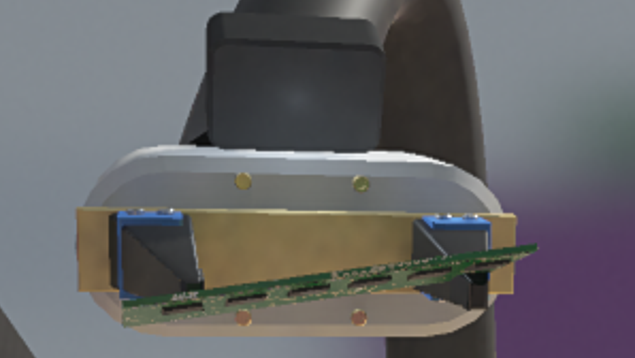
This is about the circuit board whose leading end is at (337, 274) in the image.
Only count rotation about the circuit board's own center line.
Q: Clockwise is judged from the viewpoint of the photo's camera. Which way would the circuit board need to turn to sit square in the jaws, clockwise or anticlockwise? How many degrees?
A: 8 degrees clockwise
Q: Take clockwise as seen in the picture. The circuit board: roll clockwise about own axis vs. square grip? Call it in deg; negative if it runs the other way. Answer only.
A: -8
